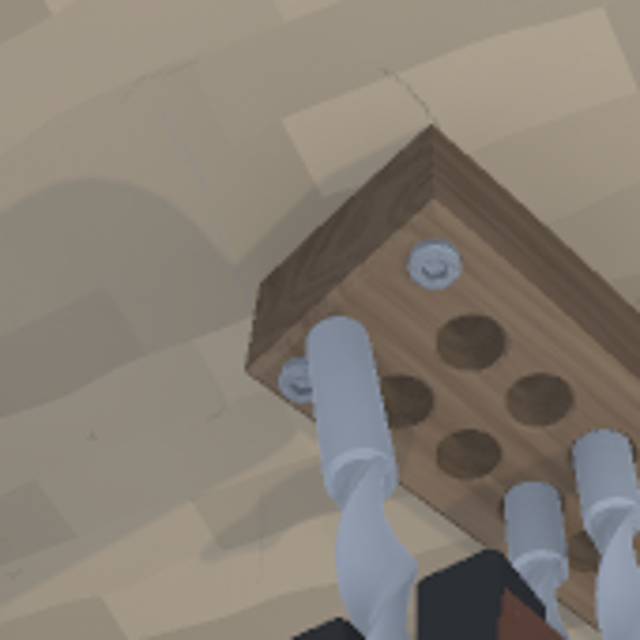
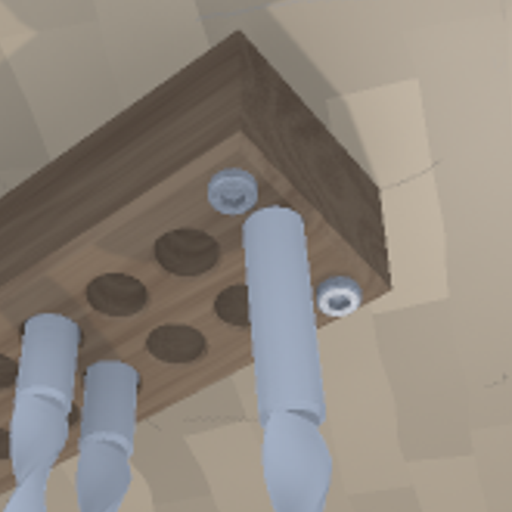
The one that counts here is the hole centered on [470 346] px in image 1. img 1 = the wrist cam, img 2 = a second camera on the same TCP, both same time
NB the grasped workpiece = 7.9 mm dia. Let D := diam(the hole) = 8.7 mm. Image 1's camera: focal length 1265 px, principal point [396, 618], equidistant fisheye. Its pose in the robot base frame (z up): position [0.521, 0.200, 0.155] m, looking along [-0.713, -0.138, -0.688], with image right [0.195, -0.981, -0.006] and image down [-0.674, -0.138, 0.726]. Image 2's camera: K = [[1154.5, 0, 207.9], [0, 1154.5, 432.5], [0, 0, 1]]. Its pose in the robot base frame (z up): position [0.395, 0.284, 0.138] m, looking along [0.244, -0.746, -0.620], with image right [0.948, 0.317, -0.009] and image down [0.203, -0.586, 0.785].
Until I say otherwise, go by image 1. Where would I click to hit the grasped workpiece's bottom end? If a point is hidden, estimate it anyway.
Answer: [337, 341]
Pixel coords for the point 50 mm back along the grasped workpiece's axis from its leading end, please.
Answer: [383, 607]
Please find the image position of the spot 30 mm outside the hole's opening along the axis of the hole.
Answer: [481, 504]
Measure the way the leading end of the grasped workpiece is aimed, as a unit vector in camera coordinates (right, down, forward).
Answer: [-0.12, -0.67, 0.74]
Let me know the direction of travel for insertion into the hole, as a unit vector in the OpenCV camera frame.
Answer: [0.01, -0.73, 0.69]
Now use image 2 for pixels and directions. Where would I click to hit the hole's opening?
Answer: [244, 308]
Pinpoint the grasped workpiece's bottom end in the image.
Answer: [272, 222]
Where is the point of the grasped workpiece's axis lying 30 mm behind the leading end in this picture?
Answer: [292, 421]
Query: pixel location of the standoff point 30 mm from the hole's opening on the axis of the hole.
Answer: [247, 480]
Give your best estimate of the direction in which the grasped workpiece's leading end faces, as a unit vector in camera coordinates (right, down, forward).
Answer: [-0.05, -0.86, 0.51]
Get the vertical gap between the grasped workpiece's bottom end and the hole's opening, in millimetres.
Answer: 1 mm
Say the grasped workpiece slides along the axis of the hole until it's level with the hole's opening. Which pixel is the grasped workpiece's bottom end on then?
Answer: [272, 219]
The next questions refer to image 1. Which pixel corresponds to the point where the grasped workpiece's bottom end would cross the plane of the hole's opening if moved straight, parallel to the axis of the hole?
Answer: [337, 338]
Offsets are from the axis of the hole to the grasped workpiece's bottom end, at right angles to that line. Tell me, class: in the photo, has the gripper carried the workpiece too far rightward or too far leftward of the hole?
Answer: It has carried it too far leftward.
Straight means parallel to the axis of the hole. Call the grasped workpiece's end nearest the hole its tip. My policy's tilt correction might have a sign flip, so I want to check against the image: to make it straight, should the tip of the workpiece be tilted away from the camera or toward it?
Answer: The tip should be tilted toward the camera.
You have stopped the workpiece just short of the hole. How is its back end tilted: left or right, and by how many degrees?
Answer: Right, 7°
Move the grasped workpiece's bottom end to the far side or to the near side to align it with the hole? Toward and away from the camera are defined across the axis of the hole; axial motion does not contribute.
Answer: Far side
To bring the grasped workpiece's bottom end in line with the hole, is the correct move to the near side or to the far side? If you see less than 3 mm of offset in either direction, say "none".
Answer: none
